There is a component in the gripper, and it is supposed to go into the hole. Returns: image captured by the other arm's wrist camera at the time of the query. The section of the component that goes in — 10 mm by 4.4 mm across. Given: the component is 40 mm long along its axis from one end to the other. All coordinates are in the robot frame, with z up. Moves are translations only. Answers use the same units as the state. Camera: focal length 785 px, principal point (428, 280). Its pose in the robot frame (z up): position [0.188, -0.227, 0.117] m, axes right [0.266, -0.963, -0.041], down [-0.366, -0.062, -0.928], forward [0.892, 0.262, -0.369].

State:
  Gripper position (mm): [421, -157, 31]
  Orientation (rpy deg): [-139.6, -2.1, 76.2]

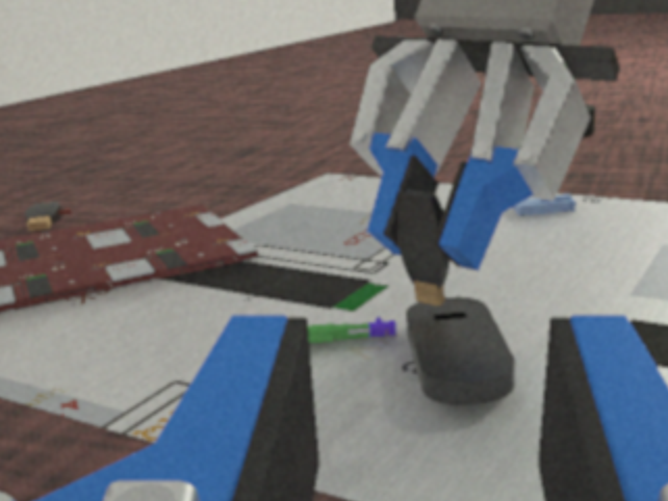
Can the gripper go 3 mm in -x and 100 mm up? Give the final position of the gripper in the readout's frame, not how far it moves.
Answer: [418, -157, 131]
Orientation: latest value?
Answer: [-139.6, -2.1, 76.2]
